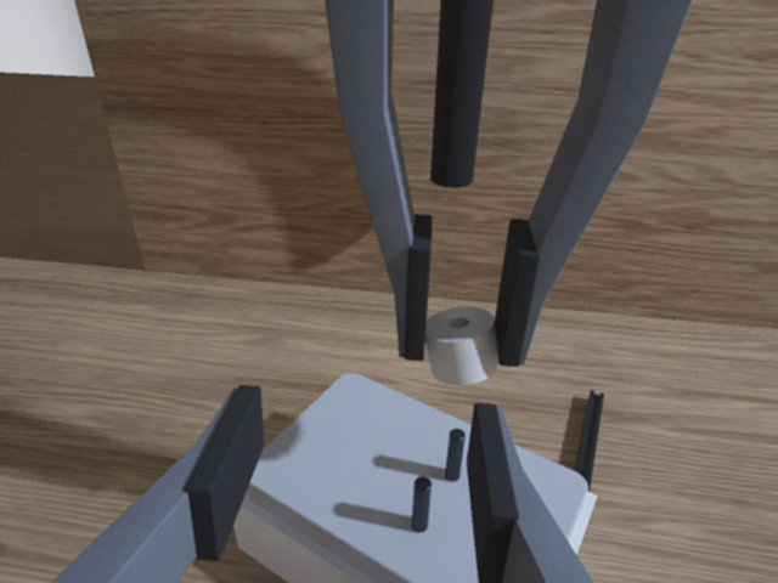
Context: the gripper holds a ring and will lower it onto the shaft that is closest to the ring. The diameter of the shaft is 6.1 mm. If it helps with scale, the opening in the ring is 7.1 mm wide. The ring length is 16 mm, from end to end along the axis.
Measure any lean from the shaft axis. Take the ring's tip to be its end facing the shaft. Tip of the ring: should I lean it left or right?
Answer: Left.

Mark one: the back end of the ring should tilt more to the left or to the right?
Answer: right

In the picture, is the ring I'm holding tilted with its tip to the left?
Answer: No

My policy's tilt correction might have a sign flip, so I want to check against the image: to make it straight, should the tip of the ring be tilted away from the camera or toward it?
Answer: The tip should be tilted away from the camera.

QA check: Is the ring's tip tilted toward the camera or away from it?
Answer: The tip is tilted 6° toward the camera.

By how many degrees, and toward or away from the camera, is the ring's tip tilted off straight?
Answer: 6 degrees, toward the camera.
